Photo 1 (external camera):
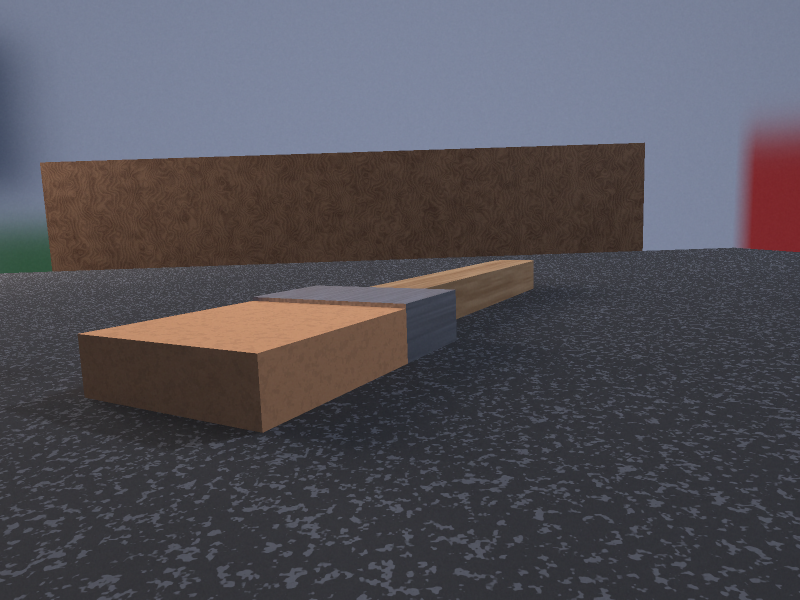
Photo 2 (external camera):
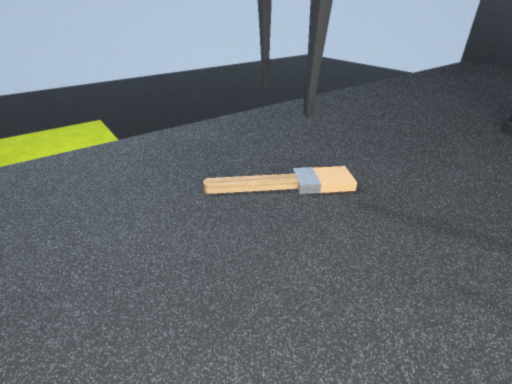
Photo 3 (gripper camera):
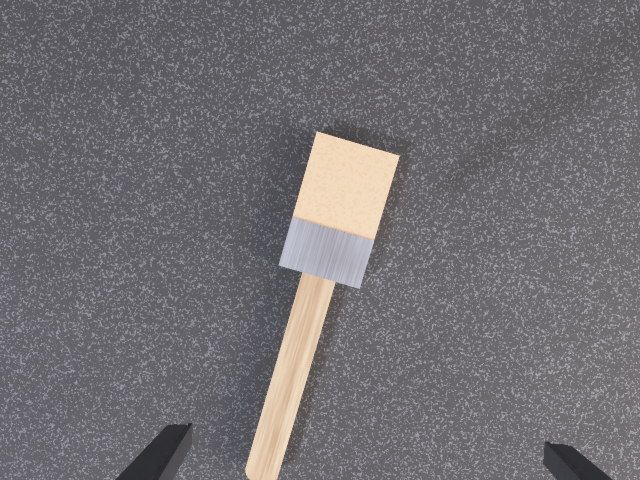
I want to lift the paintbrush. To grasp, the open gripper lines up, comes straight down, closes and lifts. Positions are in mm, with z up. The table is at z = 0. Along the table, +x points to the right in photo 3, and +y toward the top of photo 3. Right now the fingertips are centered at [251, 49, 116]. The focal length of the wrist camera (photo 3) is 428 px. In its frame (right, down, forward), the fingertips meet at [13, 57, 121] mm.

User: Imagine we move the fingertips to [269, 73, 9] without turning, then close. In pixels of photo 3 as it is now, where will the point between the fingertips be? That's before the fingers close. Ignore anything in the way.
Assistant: [381, 286]

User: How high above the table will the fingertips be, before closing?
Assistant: 9 mm

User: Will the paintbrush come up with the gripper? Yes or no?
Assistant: Yes
